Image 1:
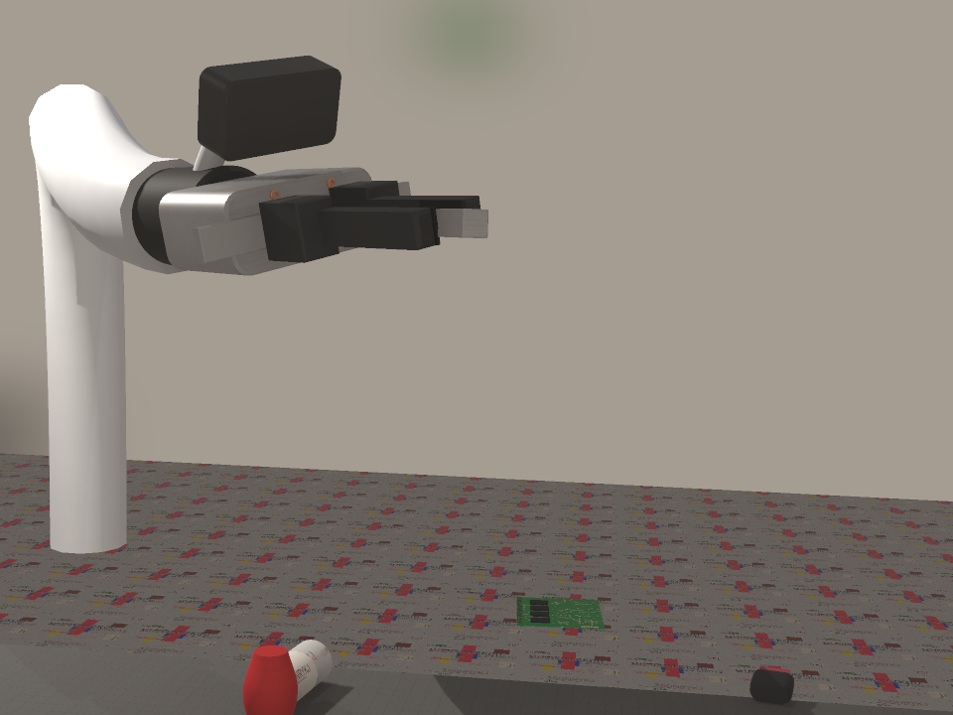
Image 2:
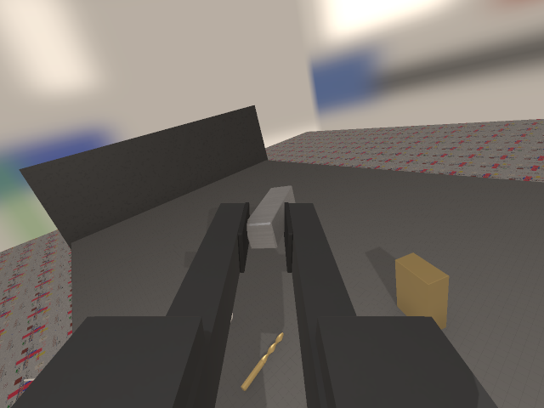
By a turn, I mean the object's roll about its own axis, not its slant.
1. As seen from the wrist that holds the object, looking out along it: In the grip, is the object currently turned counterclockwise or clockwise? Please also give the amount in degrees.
Counterclockwise, 13°
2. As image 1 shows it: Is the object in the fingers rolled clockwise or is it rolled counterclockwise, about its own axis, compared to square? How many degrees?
Clockwise, 13°
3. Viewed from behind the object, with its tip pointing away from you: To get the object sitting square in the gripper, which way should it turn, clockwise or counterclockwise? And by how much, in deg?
Clockwise, 13°
